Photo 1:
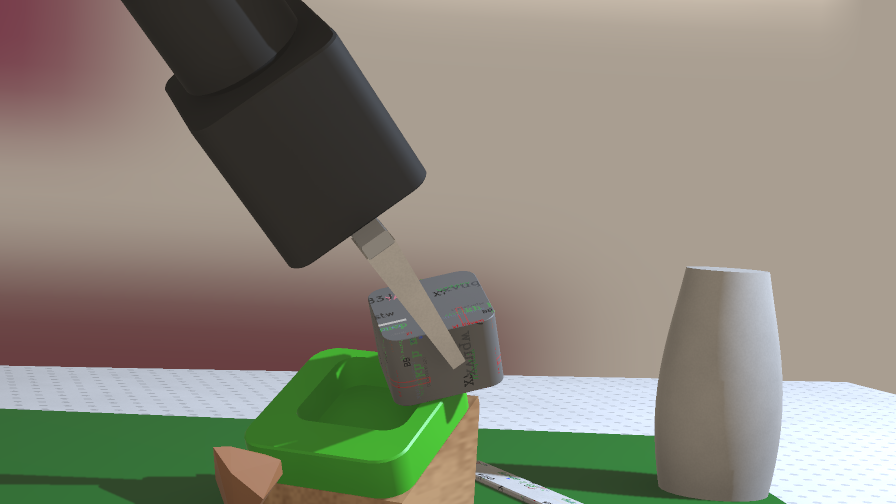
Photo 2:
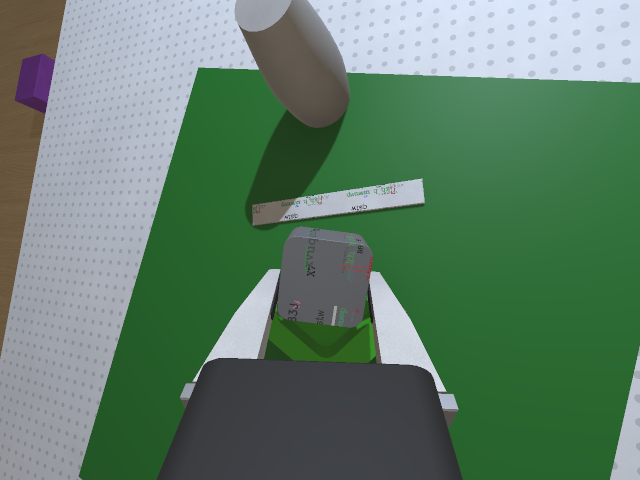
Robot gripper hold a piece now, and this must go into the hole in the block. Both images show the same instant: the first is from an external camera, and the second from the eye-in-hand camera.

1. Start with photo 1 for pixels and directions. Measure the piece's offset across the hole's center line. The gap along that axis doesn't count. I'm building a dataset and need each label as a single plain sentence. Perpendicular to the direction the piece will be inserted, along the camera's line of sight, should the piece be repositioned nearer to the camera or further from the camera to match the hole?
It should be repositioned nearer to the camera.

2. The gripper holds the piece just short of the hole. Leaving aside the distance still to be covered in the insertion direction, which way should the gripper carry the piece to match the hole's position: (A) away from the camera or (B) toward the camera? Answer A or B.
B

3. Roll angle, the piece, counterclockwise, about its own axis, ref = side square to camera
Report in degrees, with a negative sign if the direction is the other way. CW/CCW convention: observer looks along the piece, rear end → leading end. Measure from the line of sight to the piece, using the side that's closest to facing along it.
7.6

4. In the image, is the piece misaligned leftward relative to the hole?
No

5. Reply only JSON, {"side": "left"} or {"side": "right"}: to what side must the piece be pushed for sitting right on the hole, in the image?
{"side": "left"}

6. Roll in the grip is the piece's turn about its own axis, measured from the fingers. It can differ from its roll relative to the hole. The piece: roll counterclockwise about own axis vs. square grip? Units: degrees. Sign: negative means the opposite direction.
-6.6
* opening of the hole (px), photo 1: (370, 392)
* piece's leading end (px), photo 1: (440, 368)
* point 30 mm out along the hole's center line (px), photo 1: (357, 326)
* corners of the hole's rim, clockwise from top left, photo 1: (344, 354), (448, 366), (398, 432), (289, 418)
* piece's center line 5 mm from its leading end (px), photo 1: (438, 357)
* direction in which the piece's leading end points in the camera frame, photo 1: [0.14, 0.88, 0.45]
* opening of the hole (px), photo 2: (325, 313)
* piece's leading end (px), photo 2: (323, 266)
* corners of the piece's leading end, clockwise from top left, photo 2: (290, 225), (366, 234), (355, 305), (283, 296)
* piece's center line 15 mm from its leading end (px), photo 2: (324, 274)
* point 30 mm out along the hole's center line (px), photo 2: (326, 339)
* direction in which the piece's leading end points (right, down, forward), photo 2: [0.01, -0.20, 0.98]
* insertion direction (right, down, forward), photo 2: [0.01, -0.20, 0.98]
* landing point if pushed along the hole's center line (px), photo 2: (323, 266)
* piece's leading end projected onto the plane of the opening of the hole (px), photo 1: (440, 368)
